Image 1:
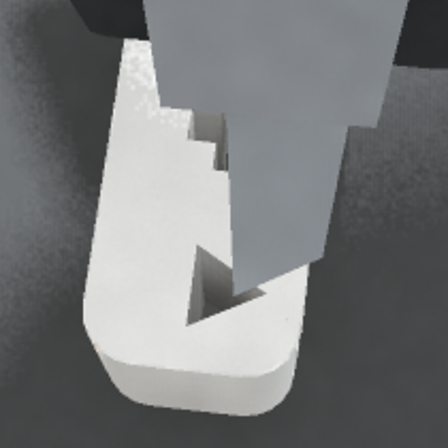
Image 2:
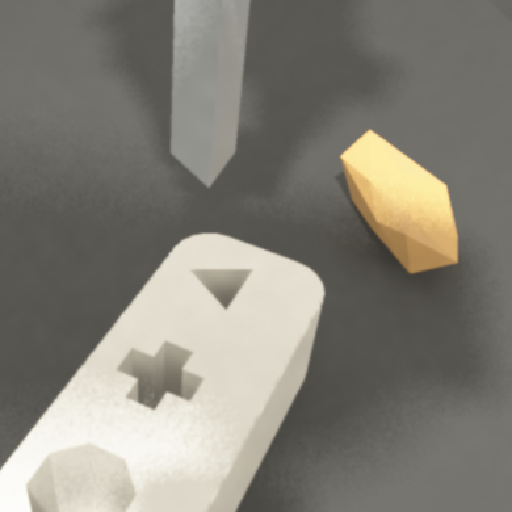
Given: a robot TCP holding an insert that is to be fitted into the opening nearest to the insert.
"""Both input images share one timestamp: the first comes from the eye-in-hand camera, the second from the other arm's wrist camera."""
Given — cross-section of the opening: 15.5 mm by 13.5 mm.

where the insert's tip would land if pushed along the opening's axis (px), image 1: (262, 317)
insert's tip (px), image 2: (204, 163)
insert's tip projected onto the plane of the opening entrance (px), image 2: (198, 258)

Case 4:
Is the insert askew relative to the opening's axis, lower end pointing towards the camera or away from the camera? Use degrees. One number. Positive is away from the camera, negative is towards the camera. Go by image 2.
0

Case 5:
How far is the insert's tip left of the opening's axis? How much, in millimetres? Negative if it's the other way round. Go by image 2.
6
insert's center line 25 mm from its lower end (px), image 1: (270, 168)
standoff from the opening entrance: 29 mm
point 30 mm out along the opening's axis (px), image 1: (210, 212)
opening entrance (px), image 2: (223, 282)
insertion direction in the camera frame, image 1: [-0.06, 0.19, 0.98]
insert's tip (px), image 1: (266, 252)
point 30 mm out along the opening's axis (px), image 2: (233, 182)

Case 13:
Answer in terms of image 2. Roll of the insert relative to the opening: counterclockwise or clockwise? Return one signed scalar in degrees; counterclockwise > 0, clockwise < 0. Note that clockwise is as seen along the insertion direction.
2
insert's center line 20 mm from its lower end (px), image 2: (210, 82)
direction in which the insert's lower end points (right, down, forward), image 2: [-0.05, 0.69, 0.72]
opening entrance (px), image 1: (216, 287)

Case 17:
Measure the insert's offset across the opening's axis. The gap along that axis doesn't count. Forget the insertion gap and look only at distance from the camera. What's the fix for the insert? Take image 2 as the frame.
Move it toward the camera.

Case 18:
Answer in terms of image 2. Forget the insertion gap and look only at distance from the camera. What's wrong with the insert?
Too far from the camera.
